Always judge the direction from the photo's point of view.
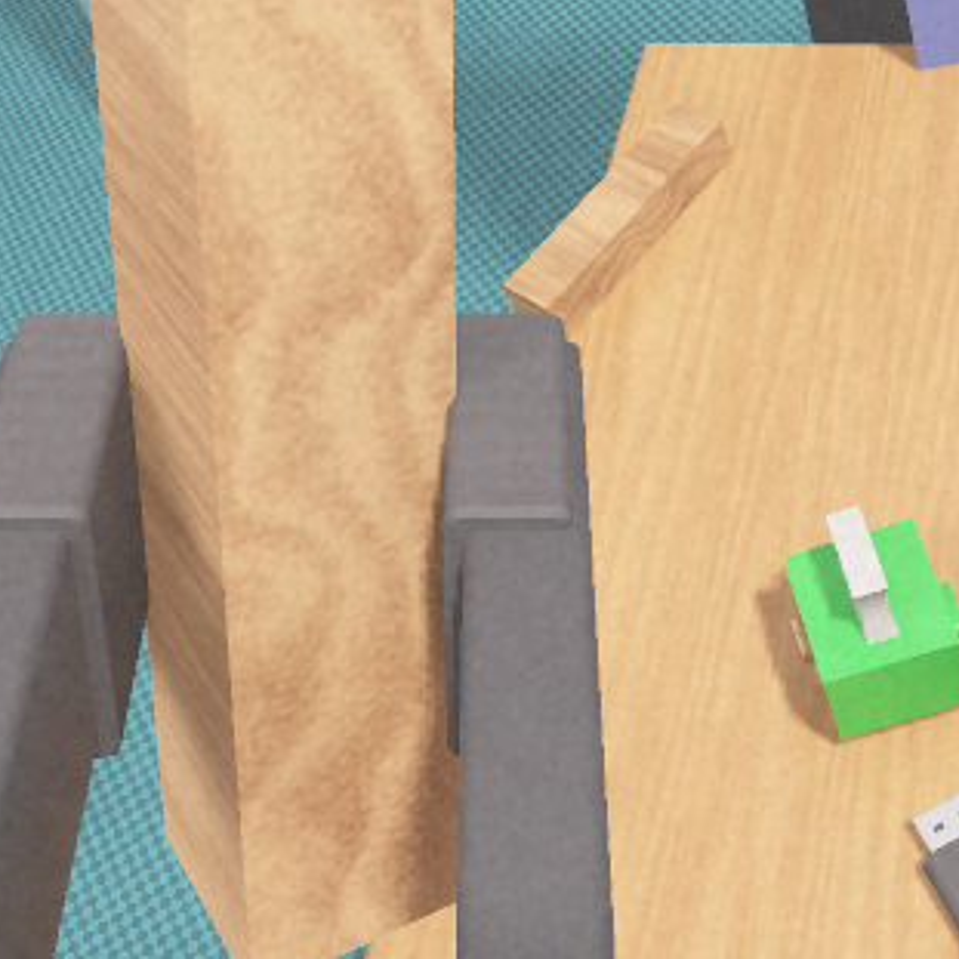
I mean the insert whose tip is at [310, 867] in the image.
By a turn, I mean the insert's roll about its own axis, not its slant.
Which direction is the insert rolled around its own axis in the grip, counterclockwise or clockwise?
counterclockwise
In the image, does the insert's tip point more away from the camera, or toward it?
away
